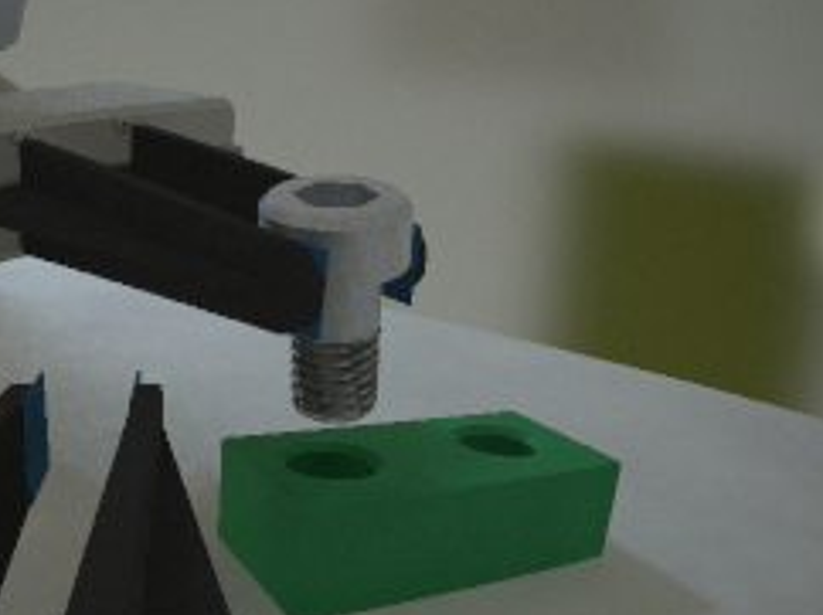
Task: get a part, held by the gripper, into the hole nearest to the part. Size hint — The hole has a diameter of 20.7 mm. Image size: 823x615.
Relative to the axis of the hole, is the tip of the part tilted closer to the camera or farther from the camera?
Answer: farther
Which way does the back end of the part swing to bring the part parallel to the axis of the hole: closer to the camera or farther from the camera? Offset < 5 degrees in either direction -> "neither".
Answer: farther
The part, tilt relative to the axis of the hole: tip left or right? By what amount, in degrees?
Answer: right, 2.8 degrees
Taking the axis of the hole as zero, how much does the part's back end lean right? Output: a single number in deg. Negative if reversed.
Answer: -2.8
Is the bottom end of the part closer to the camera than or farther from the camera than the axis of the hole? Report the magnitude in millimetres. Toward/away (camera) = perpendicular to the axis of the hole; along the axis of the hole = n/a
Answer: Hard to tell from this view: somewhere between 0.0 mm and 10.0 mm farther. I'd look again from closer, or from another side.
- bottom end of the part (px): (333, 401)
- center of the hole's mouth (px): (330, 459)
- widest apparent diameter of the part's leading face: 80 px
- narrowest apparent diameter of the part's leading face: 43 px
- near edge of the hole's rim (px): (329, 475)
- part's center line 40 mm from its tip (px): (335, 234)
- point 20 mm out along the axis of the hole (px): (338, 373)
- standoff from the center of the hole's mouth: 12.5 mm
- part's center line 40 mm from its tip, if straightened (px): (346, 223)
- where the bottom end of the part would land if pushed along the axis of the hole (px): (329, 452)
